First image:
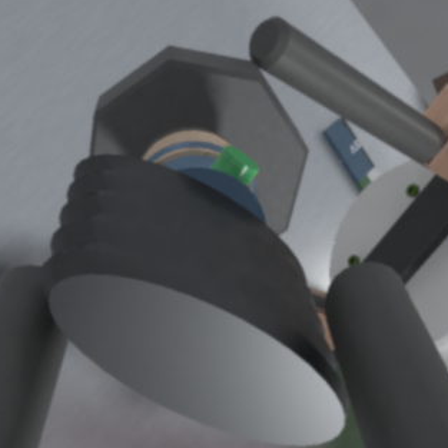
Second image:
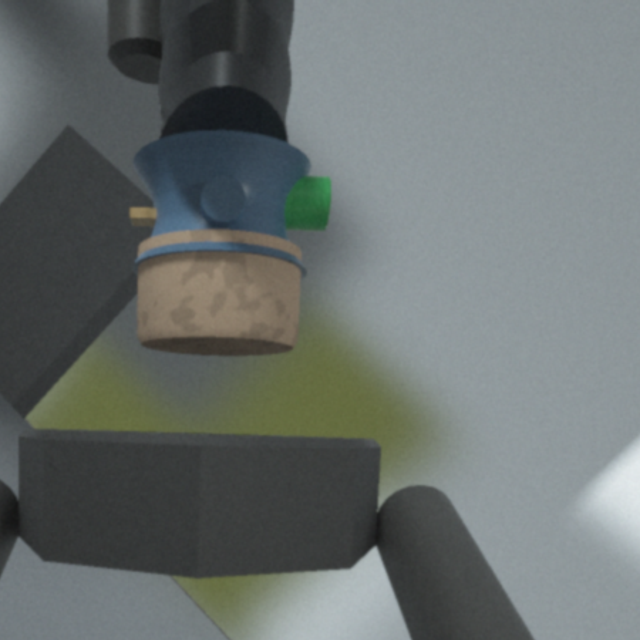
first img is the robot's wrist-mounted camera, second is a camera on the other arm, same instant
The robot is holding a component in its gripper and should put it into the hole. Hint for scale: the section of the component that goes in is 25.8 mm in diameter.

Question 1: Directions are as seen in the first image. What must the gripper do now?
Move the component 4 mm away from the camera. Then push it straight in.

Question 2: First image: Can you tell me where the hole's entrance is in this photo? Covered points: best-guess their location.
[190, 178]

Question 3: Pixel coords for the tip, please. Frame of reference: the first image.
[192, 183]

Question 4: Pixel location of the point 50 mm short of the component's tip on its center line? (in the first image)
[200, 292]

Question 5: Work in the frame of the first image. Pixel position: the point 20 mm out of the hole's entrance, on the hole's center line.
[193, 210]

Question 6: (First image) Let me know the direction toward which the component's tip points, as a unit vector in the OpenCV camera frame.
[-0.05, -0.50, 0.87]

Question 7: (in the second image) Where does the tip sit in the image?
[217, 347]

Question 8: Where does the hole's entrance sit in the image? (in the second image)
[194, 433]

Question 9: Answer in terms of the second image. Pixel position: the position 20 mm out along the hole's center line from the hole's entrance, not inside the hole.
[197, 305]

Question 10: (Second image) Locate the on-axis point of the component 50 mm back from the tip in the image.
[226, 14]

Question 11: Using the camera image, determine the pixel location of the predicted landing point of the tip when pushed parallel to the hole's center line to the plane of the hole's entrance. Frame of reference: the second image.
[214, 433]

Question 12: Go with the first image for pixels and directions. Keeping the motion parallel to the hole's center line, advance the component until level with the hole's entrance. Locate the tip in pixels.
[190, 163]

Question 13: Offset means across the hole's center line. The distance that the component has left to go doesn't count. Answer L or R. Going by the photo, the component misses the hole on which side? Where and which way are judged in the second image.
R
